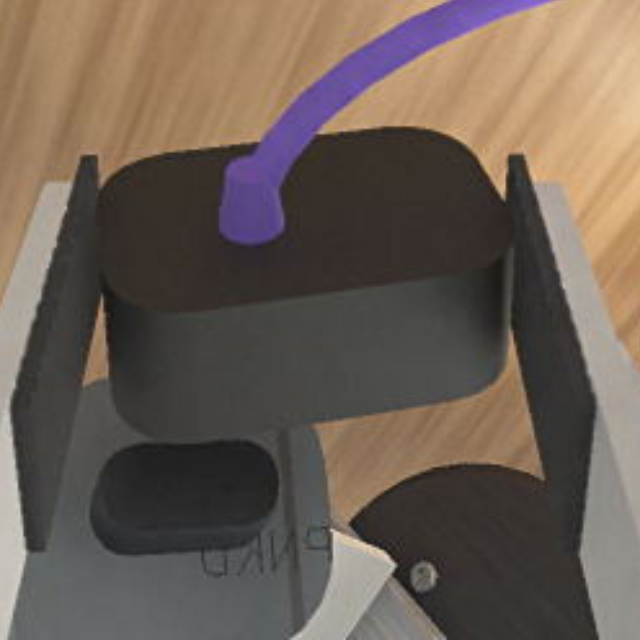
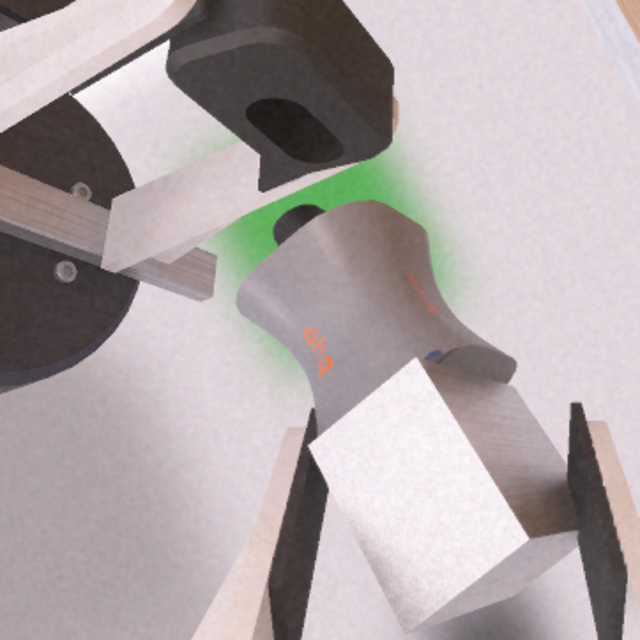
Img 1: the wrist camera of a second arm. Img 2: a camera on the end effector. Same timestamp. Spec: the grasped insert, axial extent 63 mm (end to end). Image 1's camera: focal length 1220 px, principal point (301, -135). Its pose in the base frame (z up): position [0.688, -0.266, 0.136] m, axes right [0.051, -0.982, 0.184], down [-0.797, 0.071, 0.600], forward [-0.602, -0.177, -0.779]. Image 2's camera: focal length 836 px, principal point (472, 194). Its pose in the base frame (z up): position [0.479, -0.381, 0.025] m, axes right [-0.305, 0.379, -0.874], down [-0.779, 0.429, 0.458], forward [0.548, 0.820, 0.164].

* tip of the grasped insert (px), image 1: (192, 484)
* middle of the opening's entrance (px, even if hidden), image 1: (255, 357)
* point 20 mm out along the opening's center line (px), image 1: (258, 509)
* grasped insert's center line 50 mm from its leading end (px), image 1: (140, 589)
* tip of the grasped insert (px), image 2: (314, 230)
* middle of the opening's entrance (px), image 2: (296, 132)
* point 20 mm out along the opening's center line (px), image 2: (287, 239)
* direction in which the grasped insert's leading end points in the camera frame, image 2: [-0.53, -0.71, 0.47]
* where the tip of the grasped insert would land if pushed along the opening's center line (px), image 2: (319, 151)
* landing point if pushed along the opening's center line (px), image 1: (186, 364)

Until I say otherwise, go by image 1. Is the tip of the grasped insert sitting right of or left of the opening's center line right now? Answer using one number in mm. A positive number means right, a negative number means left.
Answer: -7

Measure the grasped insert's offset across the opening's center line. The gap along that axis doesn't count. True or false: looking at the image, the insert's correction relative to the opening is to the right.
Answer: True

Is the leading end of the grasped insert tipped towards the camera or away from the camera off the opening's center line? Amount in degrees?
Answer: towards, 29.5°

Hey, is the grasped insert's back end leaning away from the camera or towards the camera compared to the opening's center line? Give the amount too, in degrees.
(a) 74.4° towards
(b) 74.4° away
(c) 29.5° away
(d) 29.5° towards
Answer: c

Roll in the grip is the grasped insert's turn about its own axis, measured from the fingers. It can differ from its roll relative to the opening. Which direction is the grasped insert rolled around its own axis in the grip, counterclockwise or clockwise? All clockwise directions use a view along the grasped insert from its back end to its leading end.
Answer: counterclockwise

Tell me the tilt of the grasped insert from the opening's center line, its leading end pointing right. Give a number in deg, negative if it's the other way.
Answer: 9.7

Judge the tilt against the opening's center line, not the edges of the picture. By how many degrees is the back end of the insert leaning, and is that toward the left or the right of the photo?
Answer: 9.7°, toward the left.

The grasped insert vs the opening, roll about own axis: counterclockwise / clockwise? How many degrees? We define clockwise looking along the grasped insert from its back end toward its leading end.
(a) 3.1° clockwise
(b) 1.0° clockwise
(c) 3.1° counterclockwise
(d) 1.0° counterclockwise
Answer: c

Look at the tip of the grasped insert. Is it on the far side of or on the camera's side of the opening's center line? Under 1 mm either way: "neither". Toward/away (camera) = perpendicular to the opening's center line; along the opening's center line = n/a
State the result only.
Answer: neither

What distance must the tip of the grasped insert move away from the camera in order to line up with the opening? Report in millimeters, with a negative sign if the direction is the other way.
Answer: 0

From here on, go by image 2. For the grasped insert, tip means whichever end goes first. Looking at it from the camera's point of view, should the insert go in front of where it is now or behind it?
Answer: front

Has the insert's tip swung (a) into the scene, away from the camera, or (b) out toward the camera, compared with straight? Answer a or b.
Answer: a

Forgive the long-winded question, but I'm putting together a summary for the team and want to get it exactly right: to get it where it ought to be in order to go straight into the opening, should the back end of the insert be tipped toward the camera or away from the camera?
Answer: Away
